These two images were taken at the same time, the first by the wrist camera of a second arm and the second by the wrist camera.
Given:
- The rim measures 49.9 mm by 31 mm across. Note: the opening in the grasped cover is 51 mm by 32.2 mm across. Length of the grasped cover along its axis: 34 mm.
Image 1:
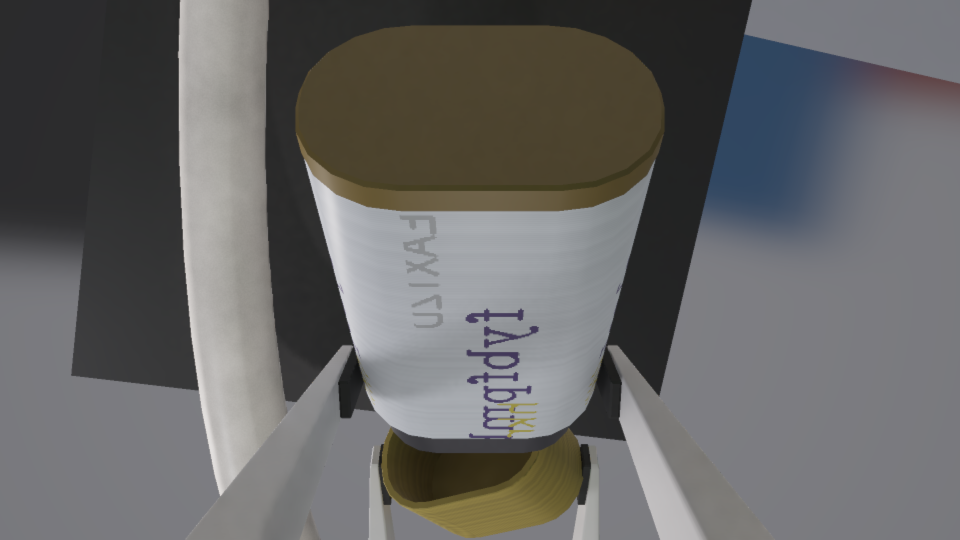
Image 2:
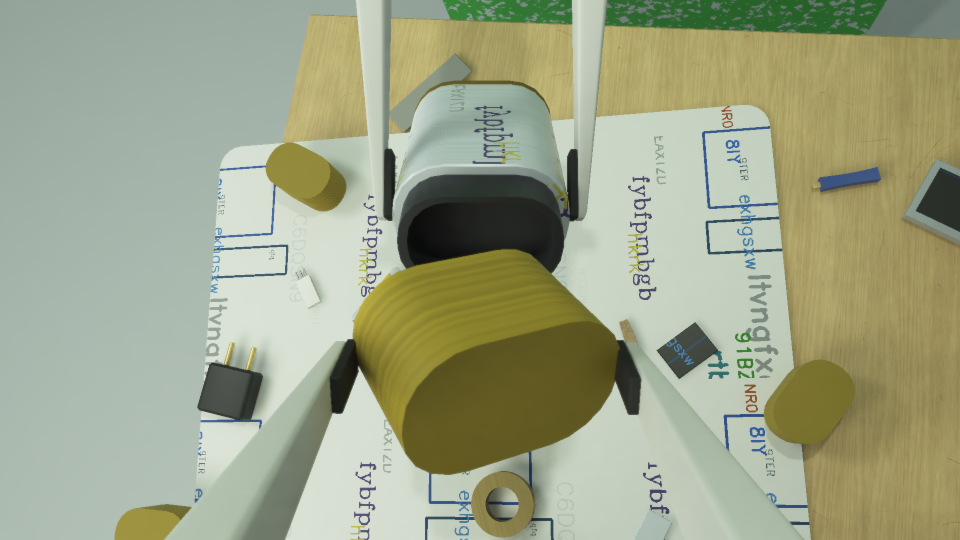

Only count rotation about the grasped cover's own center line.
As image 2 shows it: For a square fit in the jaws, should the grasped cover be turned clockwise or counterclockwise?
Counterclockwise
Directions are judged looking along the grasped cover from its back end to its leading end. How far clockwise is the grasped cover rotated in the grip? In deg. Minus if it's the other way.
4
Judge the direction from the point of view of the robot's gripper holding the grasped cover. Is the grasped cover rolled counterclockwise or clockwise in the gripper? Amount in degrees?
Clockwise, 4°
